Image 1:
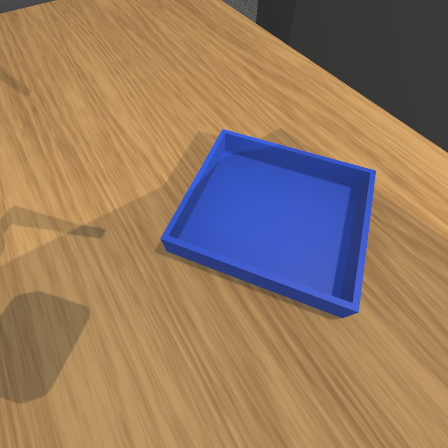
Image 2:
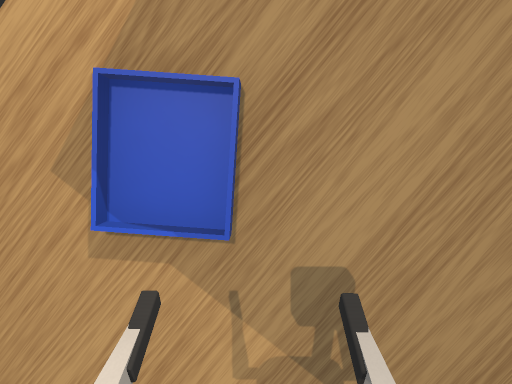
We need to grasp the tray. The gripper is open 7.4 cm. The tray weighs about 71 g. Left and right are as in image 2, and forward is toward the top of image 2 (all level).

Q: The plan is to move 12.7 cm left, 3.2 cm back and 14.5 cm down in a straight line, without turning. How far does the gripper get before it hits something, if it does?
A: All the way
